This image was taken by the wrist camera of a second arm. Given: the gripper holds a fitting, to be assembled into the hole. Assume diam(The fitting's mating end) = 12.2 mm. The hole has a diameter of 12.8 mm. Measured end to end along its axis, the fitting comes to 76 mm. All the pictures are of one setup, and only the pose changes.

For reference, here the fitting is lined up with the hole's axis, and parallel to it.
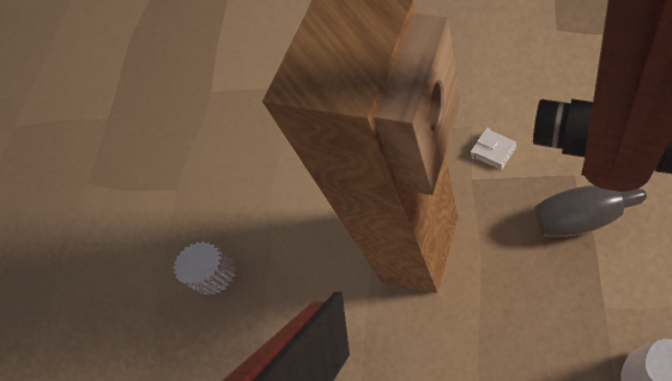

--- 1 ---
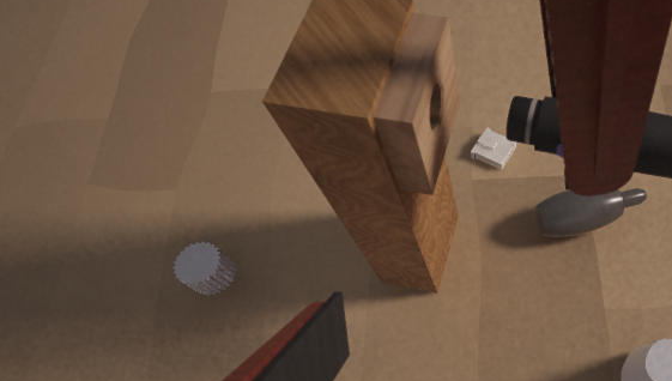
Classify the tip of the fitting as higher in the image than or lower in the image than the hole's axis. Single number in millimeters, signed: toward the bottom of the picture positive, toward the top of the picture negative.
0.0
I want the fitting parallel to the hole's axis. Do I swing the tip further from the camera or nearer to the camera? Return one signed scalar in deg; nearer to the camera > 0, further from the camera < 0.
2
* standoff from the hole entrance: 20.6 mm

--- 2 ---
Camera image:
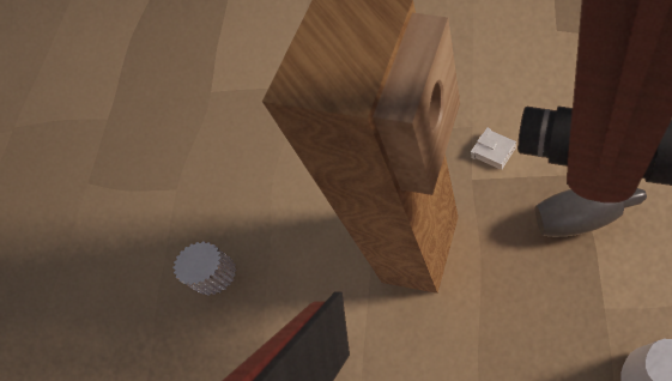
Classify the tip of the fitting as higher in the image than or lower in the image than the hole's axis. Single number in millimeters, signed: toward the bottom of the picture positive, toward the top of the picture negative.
2.6
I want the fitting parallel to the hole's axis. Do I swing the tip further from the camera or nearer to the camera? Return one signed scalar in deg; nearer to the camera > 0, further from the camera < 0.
0
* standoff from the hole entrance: 24.9 mm

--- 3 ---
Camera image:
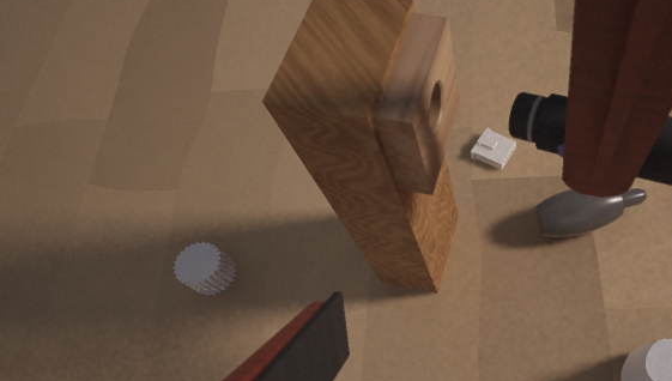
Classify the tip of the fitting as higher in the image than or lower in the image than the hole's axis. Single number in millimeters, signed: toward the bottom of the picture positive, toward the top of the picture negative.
-1.0
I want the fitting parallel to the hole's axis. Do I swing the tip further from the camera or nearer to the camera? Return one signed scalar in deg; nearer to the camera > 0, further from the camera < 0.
12
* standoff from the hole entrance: 22.5 mm

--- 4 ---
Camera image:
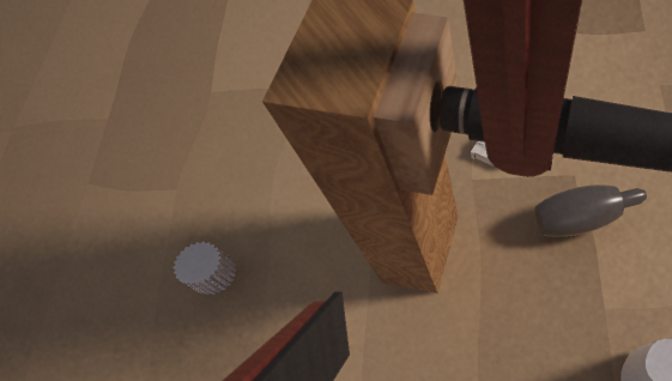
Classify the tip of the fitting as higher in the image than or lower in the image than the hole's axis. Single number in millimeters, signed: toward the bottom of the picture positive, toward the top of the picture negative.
0.1
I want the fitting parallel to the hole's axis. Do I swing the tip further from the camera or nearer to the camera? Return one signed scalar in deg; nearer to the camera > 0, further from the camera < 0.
0
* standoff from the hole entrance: 2.3 mm

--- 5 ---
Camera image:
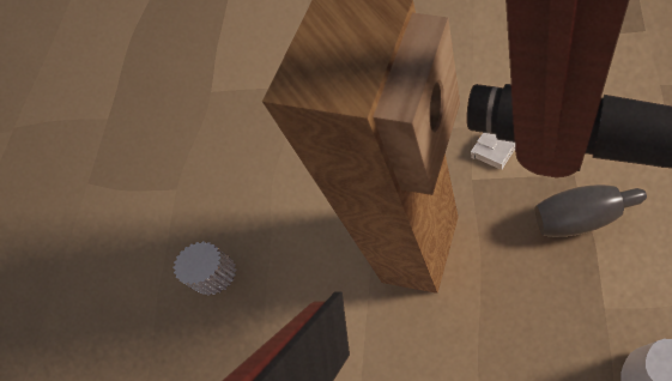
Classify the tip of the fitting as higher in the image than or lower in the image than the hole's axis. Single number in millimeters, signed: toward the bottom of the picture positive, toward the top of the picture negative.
-1.2
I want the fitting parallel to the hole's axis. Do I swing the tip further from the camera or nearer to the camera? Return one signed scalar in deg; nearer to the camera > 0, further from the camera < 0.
0
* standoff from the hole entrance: 10.2 mm

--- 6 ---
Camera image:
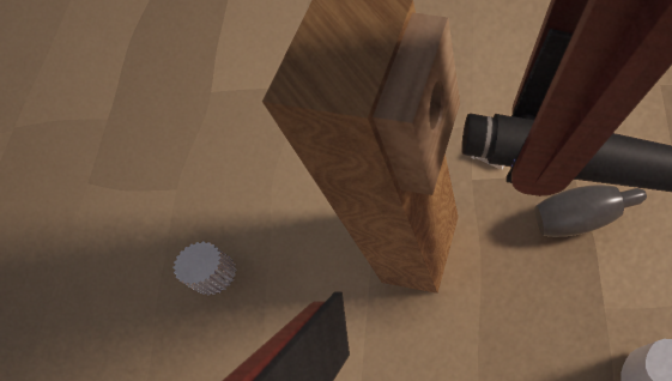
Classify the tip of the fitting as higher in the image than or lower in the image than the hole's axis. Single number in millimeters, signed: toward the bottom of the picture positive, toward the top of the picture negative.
6.3
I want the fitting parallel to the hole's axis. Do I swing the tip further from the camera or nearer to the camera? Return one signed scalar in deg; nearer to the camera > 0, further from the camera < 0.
-19
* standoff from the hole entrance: 7.0 mm

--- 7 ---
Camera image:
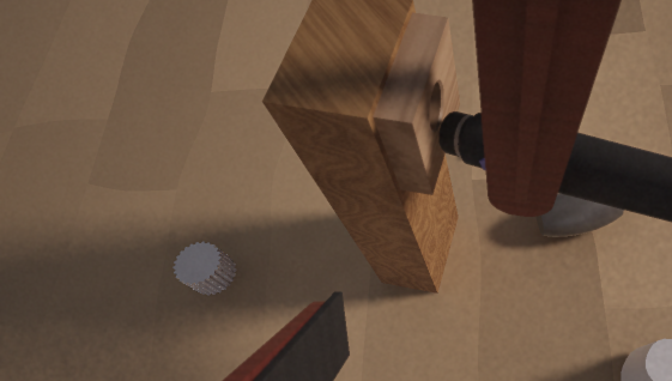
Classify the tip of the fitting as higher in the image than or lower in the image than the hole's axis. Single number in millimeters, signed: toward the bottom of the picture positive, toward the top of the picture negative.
6.4
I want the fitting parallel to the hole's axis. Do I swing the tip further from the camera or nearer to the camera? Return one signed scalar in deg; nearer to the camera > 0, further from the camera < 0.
19
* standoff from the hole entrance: 3.4 mm
